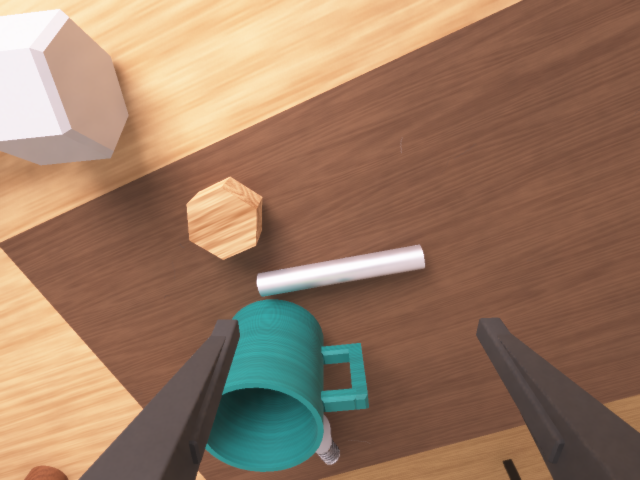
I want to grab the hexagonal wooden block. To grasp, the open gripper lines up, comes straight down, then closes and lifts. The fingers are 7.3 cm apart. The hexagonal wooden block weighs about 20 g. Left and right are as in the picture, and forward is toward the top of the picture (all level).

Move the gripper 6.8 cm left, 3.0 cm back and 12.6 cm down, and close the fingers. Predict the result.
It slips out as the fingers close.

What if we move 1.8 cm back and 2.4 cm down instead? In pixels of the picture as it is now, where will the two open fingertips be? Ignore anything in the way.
(256, 326) and (444, 325)

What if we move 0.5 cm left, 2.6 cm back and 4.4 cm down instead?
(254, 312) and (418, 311)

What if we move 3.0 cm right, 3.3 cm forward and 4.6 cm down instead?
(335, 182) and (527, 180)

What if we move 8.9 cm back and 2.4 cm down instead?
(267, 448) and (423, 448)

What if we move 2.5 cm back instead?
(246, 387) and (463, 386)

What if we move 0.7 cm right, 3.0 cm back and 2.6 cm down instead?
(277, 346) and (457, 345)
